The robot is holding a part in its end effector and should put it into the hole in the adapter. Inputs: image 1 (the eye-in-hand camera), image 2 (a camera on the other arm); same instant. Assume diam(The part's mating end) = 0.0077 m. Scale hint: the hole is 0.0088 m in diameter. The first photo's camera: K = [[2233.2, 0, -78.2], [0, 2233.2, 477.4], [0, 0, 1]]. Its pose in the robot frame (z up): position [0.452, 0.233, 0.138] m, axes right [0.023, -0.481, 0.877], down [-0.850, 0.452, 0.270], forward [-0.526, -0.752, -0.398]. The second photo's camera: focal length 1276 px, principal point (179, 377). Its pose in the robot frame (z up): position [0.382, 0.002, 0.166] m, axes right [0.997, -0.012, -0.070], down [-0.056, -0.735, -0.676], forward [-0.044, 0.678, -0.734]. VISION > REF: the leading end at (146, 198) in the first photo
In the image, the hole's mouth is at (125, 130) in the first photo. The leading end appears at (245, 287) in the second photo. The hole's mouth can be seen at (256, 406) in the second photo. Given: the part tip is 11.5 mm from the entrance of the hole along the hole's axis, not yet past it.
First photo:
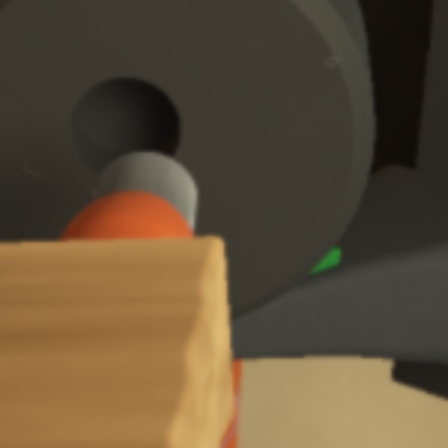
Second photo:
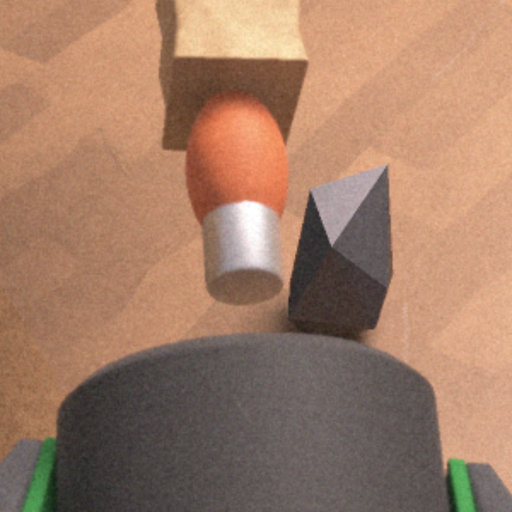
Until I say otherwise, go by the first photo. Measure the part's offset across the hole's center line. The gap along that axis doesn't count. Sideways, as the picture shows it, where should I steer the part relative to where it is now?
Further left

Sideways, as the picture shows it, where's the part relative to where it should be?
Too far right

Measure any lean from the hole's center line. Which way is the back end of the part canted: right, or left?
It's canted left.

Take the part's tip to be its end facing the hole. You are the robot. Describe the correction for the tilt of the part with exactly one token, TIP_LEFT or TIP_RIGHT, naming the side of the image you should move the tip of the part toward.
TIP_LEFT

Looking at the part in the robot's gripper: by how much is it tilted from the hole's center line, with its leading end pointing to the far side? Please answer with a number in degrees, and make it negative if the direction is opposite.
-1
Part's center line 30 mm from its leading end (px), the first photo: (92, 397)
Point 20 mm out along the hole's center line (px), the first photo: (110, 239)
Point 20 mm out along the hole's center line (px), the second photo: (245, 219)
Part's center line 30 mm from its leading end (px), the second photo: (227, 41)
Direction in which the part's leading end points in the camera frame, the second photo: [0.04, 0.90, -0.43]
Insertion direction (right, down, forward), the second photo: [0.04, 0.93, -0.37]
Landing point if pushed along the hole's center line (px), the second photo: (252, 398)
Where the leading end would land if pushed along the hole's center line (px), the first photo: (152, 137)
